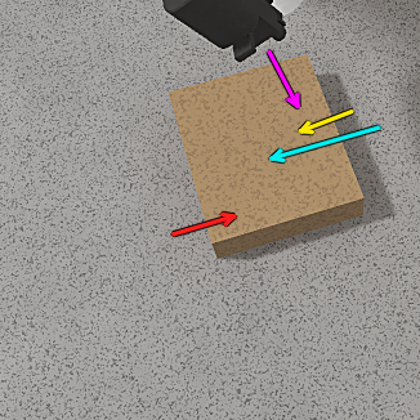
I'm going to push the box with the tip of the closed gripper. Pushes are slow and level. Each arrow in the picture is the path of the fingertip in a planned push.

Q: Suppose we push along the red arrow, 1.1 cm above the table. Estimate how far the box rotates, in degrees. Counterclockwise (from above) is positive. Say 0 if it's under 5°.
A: 9

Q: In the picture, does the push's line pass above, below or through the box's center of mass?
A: Below it

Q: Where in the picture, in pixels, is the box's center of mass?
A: [264, 152]

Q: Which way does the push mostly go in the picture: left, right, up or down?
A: right

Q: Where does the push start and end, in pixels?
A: From [173, 234] to [233, 216]
